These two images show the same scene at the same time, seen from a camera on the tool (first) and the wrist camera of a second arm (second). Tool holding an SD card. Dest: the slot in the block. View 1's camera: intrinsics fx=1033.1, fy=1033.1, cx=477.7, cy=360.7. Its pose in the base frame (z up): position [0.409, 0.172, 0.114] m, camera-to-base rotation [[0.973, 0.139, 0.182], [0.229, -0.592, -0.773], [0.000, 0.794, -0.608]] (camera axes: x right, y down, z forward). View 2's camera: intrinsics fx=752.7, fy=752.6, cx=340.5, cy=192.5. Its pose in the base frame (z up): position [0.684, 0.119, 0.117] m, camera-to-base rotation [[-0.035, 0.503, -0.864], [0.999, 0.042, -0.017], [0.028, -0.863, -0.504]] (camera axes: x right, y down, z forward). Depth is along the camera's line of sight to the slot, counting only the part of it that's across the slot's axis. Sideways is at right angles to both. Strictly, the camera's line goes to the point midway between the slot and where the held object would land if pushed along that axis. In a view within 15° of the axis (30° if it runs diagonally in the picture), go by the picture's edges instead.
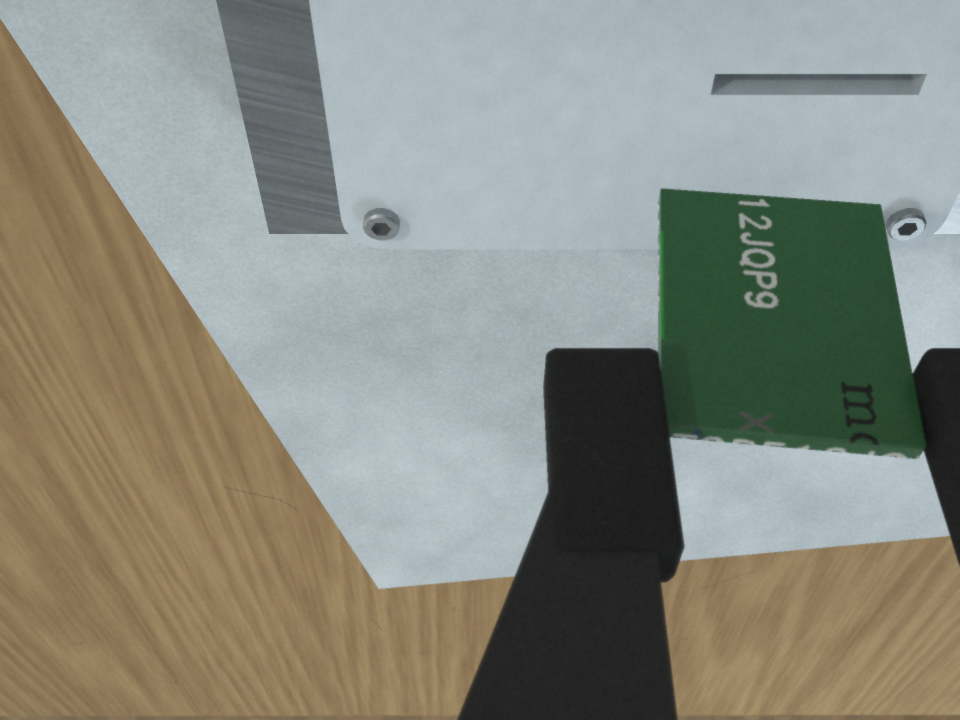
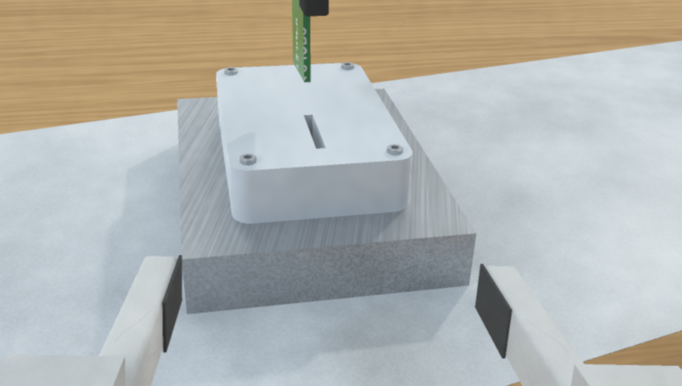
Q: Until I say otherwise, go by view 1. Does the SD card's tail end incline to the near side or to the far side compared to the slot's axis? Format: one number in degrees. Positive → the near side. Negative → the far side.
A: +3
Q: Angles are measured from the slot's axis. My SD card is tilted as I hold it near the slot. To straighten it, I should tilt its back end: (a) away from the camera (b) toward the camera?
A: a
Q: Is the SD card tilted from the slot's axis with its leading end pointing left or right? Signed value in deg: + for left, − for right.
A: -6
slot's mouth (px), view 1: (817, 84)
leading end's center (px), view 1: (767, 201)
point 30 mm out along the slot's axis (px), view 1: (876, 271)
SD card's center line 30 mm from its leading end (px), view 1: (788, 424)
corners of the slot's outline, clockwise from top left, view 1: (715, 74), (927, 74), (918, 95), (710, 95)
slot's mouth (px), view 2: (314, 130)
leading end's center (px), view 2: (301, 72)
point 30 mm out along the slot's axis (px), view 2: (315, 40)
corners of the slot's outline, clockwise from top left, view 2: (303, 115), (312, 114), (325, 148), (316, 148)
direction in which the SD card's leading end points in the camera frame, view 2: [-0.01, 0.91, 0.41]
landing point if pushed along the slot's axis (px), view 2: (301, 120)
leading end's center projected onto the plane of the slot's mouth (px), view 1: (744, 104)
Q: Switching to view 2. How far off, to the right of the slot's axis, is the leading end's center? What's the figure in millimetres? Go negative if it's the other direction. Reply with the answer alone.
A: -4.2
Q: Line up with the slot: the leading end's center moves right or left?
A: right
